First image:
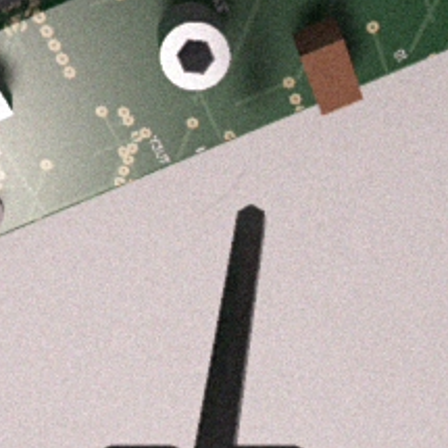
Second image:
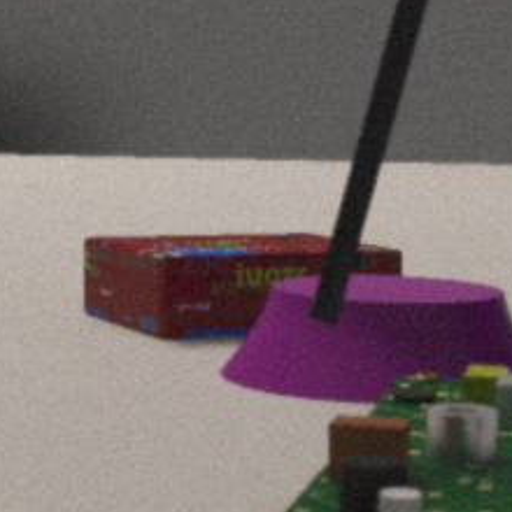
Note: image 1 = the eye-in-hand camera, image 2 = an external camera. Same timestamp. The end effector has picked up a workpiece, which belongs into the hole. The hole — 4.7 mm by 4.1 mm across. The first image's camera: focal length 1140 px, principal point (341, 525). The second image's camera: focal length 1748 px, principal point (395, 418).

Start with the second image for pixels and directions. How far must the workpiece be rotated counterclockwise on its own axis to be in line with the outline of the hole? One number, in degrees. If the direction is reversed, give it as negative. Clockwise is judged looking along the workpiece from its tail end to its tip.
19
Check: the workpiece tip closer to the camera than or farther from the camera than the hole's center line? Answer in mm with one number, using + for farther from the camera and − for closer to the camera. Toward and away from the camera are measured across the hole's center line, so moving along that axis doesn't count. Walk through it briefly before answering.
The second image: tip at (322, 321), hole at (462, 409)
The first image: tip at (251, 218), hole at (195, 56)
Let g be the gap along the axis, d the offset away from the second image's camera, and s the offset to the right in the second image
s ≈ -18.3 mm
In the second image it looks 10.5 mm out along the axis: 0.98 g + 0.18 d + 0.01 s = 10.5
In the first image it looks 2.6 mm across the axis (right is positive): -0.94 d - 0.33 s = 2.6
Solving: g = 10.2 mm, d = 3.7 mm
Answer: 3.7
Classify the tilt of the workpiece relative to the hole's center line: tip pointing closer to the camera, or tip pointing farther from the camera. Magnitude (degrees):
5° closer
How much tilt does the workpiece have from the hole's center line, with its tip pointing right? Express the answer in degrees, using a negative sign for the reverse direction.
-14
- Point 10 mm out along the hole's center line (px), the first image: (204, 94)
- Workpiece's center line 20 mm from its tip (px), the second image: (364, 170)
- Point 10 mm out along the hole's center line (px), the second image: (465, 331)
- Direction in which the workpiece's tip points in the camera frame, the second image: [-0.28, 0.96, 0.10]
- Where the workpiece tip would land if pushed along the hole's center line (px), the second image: (320, 399)
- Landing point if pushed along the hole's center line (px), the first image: (241, 178)
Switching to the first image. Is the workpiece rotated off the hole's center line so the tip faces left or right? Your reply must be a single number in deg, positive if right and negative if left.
9
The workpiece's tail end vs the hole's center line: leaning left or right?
Left
